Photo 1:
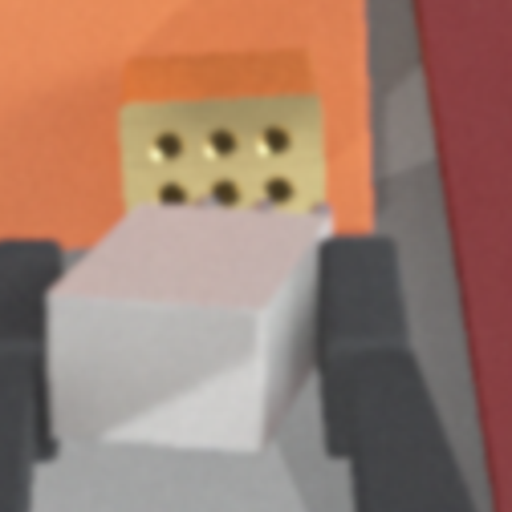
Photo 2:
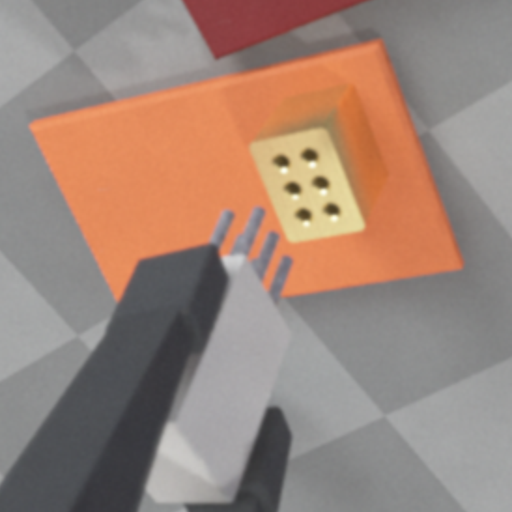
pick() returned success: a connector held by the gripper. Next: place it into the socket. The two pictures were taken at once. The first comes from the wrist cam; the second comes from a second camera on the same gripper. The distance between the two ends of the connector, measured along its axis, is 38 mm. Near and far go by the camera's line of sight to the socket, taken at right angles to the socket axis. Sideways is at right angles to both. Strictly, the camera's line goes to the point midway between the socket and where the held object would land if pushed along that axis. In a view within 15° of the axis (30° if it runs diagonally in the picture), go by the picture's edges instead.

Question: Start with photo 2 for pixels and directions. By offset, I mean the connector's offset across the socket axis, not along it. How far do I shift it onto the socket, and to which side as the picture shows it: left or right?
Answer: 2.3 mm to the right
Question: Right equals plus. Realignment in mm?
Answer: 2.3 mm
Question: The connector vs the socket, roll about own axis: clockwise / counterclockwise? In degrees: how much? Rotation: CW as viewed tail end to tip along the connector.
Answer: 3 deg clockwise
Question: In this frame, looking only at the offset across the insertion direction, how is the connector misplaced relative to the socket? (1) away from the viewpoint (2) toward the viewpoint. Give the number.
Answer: 2
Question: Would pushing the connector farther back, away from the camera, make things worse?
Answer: No
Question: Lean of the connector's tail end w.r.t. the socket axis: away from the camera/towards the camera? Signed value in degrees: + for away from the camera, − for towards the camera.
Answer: 12
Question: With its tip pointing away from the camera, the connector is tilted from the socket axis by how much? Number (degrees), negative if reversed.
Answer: -12
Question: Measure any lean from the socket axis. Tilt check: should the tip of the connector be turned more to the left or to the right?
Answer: right
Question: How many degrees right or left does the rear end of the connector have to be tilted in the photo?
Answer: 7° left.
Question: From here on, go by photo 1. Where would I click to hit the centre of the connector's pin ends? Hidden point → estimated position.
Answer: [263, 236]
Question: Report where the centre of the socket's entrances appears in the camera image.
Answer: [223, 169]
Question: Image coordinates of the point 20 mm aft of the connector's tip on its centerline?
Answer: [211, 302]
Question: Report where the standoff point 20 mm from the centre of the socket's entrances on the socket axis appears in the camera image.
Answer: [227, 238]
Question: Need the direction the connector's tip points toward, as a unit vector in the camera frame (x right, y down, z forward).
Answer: [0.22, -0.26, 0.94]
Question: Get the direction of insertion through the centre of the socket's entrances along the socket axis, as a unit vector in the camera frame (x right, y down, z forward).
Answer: [-0.01, -0.32, 0.95]
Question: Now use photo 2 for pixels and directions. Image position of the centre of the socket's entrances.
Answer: [306, 186]
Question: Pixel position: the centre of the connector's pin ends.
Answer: [258, 237]
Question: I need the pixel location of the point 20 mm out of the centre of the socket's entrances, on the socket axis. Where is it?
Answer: [266, 255]
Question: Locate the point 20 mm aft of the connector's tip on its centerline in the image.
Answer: [213, 346]
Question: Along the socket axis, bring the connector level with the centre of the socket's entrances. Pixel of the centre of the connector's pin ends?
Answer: [300, 170]
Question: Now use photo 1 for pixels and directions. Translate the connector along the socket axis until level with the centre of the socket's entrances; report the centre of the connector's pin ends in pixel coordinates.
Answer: [257, 167]
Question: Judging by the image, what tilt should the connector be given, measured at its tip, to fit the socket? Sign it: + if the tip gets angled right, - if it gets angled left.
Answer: -14°
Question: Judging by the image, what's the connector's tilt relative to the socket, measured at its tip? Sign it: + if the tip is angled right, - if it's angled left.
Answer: 14°
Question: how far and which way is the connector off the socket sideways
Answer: 3.2 mm right
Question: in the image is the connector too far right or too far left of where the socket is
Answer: too far right
